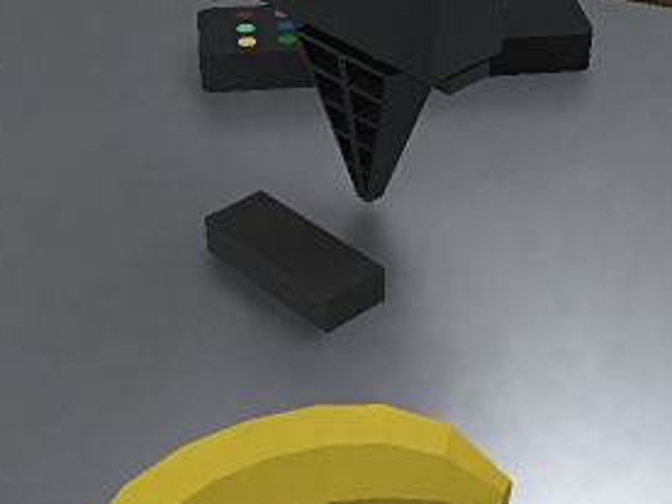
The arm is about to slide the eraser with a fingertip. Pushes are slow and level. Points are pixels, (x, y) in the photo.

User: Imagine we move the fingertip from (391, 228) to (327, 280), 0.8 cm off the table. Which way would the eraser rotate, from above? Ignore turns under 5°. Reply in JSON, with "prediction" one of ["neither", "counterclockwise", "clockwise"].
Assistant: {"prediction": "clockwise"}
